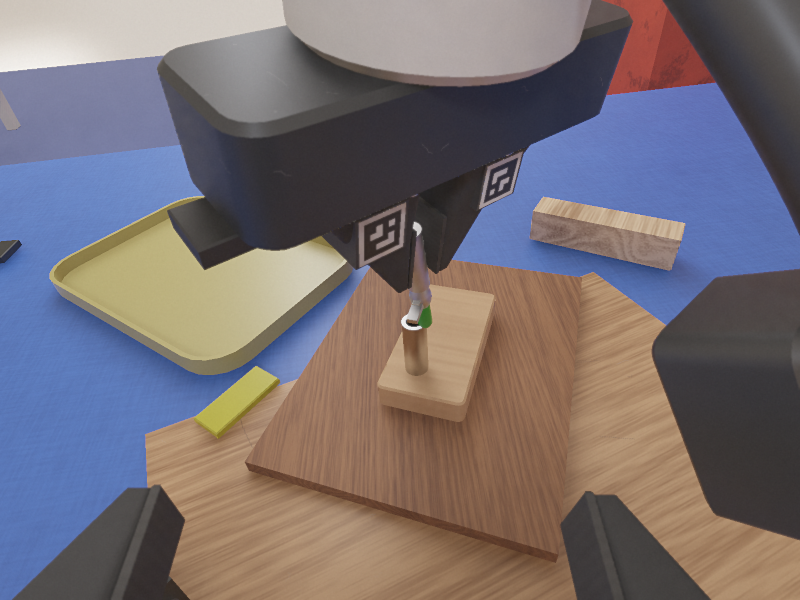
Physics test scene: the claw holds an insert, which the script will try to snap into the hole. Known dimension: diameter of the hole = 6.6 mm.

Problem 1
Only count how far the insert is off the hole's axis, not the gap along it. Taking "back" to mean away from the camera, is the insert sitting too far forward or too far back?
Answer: too far forward
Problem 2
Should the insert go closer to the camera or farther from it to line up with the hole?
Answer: Farther
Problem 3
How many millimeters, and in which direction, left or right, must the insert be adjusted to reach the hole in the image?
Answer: 5 mm, left
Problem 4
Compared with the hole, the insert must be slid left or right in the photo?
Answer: Left
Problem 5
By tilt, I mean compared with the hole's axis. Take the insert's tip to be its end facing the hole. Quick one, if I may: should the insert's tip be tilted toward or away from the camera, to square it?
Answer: Toward
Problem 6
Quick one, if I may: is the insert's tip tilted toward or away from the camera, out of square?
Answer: Away
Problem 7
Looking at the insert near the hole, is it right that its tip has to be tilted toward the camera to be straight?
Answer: Yes
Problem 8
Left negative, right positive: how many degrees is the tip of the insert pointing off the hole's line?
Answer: 5.3°
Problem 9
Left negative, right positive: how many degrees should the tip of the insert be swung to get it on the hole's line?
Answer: -5.3°
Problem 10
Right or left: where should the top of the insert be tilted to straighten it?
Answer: right
